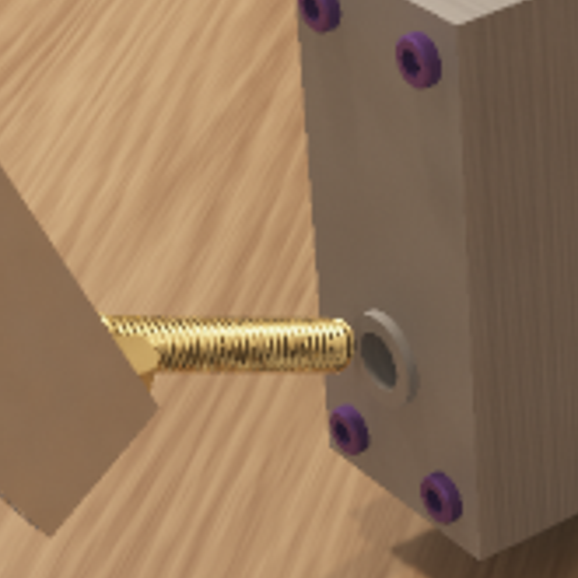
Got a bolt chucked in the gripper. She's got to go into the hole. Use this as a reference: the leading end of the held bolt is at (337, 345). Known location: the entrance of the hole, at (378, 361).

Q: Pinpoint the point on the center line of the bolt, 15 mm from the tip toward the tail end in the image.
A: (234, 345)
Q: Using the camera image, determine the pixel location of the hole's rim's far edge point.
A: (365, 367)
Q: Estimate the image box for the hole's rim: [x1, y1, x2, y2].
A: [360, 332, 396, 390]
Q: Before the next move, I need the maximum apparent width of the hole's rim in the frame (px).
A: 62
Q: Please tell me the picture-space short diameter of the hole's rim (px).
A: 29
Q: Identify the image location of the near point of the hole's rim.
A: (392, 355)
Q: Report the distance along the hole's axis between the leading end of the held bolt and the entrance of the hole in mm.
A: 1.5 mm
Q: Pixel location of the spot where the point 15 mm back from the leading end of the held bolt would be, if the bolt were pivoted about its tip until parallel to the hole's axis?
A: (220, 395)
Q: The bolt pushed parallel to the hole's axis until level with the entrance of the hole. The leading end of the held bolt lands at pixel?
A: (348, 340)
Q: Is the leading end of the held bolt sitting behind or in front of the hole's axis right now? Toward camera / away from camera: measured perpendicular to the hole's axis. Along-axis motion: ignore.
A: behind
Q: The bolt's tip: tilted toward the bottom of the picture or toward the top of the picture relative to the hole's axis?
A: down
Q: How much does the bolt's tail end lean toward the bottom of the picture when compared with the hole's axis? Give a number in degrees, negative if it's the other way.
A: -16
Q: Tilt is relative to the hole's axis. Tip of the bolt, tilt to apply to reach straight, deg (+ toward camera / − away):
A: 20°
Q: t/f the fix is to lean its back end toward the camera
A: false
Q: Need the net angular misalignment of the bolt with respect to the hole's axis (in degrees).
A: 25
